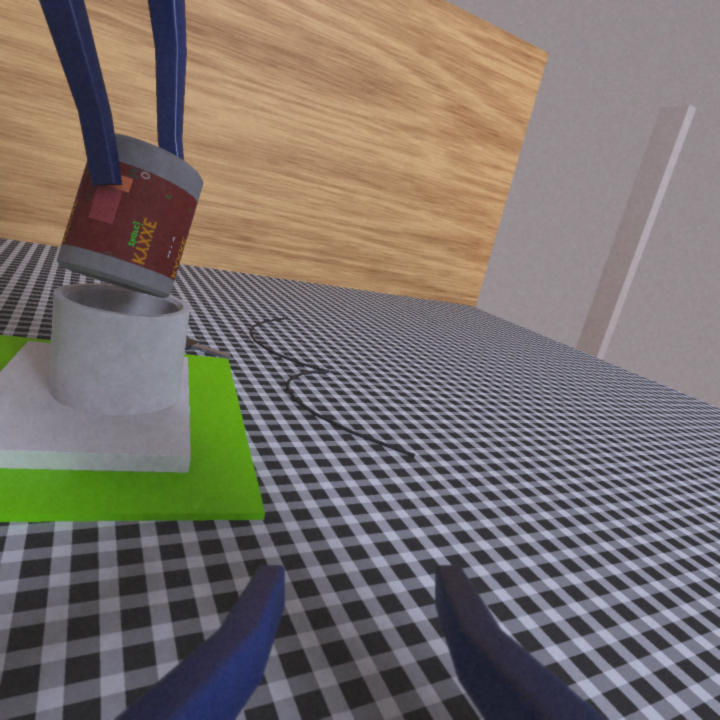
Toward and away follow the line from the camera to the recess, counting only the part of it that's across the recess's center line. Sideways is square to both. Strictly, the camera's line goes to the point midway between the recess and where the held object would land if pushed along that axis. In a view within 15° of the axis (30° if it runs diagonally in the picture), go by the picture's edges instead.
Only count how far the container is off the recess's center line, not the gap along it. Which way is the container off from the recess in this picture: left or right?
left
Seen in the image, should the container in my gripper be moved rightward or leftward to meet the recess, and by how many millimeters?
Rightward, 5.7 mm
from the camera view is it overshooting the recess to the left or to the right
to the left
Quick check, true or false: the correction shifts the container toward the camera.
False
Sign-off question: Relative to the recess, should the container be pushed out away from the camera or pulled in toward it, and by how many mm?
Out away from the camera, 10.7 mm
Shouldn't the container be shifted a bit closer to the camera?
No
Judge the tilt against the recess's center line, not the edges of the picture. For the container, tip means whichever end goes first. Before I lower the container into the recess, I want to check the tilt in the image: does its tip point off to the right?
No
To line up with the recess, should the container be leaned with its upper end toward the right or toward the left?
Its upper end should be leaned toward the left.
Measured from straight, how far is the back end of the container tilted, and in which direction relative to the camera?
15°, away from the camera
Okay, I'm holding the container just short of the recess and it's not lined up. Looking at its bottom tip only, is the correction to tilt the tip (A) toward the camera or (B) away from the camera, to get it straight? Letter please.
B
